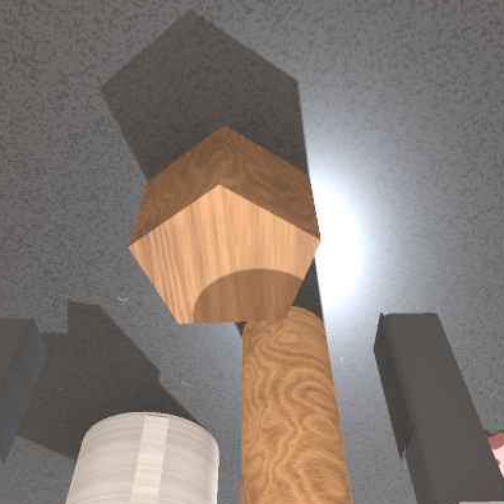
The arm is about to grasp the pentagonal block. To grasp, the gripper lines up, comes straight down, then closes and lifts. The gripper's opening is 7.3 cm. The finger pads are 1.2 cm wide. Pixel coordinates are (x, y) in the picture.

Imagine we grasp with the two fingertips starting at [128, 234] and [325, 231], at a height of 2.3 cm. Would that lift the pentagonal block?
Yes.
